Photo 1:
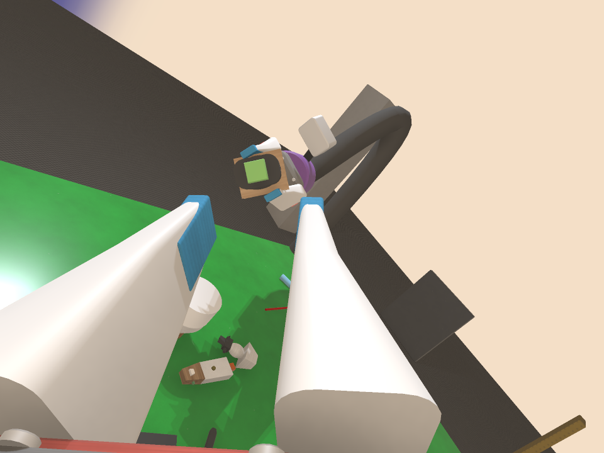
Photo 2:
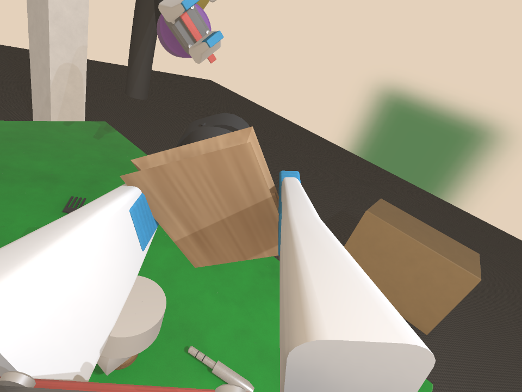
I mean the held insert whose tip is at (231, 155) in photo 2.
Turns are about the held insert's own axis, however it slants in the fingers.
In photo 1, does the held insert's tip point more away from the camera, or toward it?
toward

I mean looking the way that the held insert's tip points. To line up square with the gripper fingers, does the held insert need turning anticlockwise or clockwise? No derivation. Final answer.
clockwise

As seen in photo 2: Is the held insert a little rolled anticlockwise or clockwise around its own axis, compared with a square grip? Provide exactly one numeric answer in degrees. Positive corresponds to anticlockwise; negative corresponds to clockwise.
17

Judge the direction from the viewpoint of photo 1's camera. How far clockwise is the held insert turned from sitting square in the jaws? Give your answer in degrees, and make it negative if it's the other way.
17

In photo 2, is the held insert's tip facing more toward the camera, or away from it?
away

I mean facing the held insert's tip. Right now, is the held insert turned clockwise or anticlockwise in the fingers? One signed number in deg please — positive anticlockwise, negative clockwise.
-17
